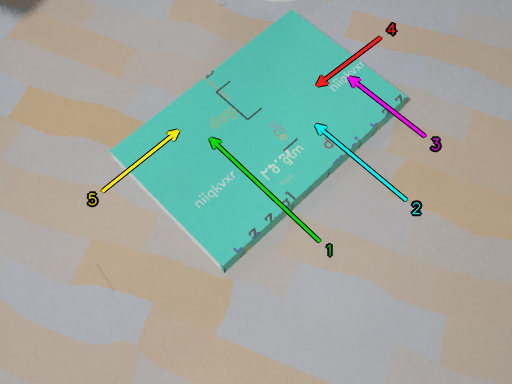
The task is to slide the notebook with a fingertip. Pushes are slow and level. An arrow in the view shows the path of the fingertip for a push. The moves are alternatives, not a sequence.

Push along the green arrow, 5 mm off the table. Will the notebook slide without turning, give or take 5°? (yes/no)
no

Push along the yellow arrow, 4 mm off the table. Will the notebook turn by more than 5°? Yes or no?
Yes
